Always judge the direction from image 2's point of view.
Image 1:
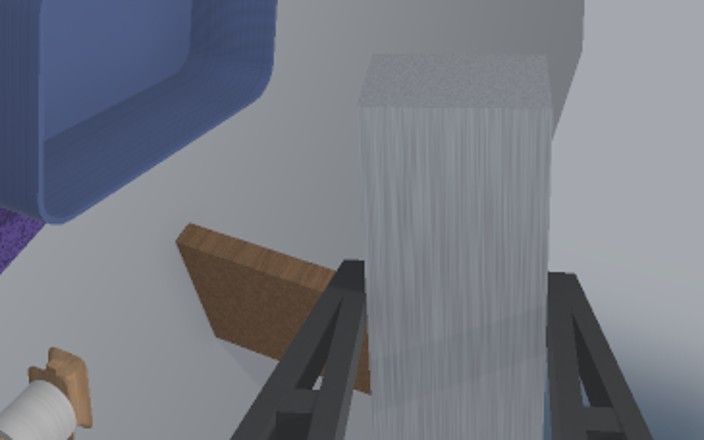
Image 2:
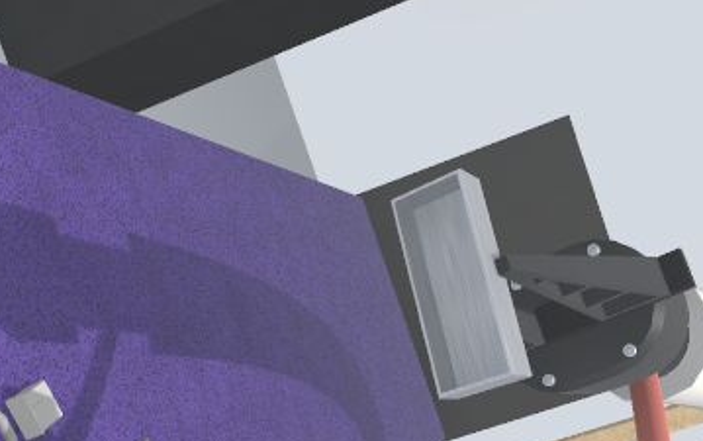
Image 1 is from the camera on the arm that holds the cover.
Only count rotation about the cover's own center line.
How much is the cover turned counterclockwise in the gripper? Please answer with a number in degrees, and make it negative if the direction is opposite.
-3

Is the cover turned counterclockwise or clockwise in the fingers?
Clockwise
